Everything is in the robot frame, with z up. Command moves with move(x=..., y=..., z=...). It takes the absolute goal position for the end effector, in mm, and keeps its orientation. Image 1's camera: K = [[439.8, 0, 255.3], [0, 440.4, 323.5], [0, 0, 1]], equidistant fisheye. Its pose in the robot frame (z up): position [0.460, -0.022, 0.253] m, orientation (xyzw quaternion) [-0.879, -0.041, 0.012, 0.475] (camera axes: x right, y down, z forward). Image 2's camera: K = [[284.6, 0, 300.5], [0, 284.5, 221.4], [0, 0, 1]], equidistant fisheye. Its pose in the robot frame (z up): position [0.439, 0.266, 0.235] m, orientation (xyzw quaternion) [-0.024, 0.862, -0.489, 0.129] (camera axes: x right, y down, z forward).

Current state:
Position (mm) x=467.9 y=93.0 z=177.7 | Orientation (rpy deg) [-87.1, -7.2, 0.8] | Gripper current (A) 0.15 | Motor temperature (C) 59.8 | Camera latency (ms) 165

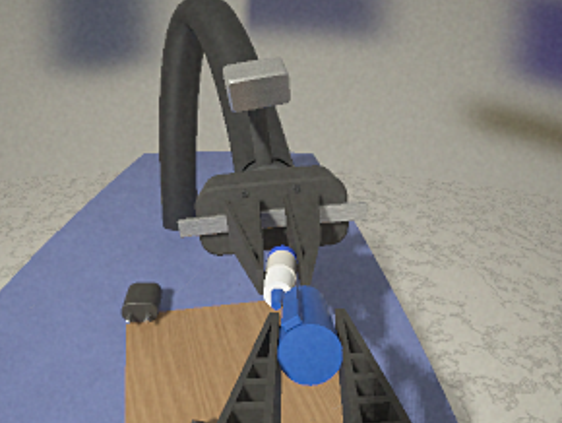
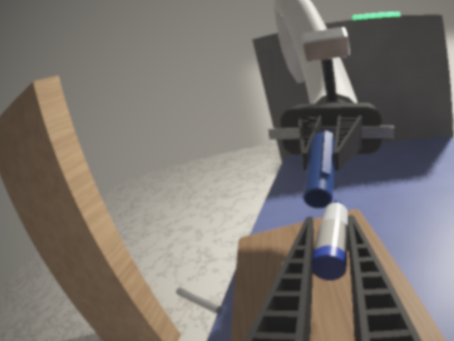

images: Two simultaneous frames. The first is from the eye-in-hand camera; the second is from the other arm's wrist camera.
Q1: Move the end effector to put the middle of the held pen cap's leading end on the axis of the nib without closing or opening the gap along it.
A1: move(x=456.8, y=93.1, z=175.9)

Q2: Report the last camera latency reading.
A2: 165 ms
